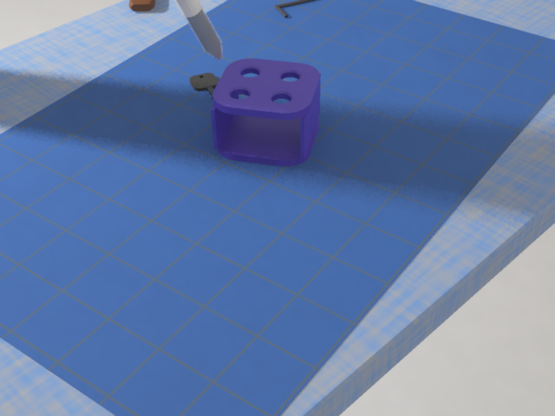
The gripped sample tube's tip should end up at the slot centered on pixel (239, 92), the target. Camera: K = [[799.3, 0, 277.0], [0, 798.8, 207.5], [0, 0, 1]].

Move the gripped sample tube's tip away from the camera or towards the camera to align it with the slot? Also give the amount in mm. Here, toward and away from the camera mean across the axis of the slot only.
1 mm away

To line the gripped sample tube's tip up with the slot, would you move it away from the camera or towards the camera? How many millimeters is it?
1 mm away

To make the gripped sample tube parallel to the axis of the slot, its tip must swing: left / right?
Left

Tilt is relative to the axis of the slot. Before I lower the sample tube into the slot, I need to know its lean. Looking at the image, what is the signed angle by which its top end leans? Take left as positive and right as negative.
21°

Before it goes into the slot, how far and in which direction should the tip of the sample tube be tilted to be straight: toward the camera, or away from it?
11° toward the camera
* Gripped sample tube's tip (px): [220, 58]
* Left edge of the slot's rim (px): [229, 93]
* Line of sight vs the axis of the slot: 58°
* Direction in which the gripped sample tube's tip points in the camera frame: [0.35, 0.56, 0.75]
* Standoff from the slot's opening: 31 mm
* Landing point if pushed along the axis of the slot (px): [222, 94]
